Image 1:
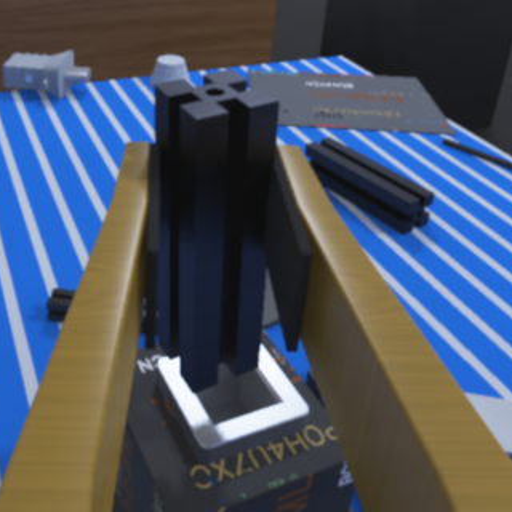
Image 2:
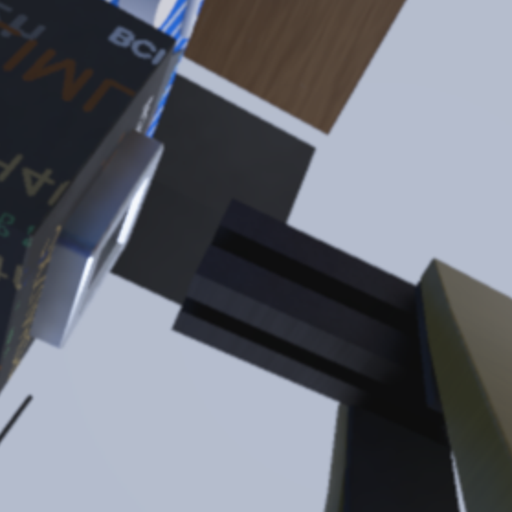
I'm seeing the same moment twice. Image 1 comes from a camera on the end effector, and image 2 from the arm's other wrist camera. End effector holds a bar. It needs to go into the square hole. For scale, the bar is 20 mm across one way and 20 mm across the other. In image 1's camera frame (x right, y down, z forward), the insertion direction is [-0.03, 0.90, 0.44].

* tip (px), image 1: [207, 354]
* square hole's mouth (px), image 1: [230, 384]
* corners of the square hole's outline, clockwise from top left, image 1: [183, 369], [244, 351], [279, 400], [214, 422]
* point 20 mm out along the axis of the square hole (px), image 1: [235, 331]
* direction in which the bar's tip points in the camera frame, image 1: [0.01, 0.89, 0.45]
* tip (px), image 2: [201, 264]
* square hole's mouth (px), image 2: [113, 246]
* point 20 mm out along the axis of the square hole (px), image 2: [205, 291]
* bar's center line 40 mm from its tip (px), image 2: [385, 347]
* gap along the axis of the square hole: 16.8 mm
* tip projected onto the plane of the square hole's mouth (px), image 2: [119, 224]
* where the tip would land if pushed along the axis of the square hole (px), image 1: [203, 400]
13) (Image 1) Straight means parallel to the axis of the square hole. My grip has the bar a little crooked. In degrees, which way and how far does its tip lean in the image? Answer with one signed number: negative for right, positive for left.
-2°
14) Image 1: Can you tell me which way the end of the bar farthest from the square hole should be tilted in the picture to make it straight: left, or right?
Right
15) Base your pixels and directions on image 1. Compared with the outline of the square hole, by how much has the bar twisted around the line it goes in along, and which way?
Anticlockwise, 3°.
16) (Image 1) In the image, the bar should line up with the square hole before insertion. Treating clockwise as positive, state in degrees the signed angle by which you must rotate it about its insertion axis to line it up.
+3°
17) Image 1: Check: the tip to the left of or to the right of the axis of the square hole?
left
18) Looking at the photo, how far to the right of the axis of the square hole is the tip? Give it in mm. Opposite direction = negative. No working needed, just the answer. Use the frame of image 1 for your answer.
-7.0
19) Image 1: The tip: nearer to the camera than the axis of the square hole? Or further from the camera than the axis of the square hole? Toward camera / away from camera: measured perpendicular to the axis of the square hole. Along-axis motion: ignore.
nearer
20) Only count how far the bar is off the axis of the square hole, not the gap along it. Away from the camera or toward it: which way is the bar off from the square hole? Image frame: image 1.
toward
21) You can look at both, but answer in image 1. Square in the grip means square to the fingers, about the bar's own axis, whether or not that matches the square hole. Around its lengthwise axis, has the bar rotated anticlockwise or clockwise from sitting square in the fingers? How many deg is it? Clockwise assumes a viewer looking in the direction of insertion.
anticlockwise, 26°
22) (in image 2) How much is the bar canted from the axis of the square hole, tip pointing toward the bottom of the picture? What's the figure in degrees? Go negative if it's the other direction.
1
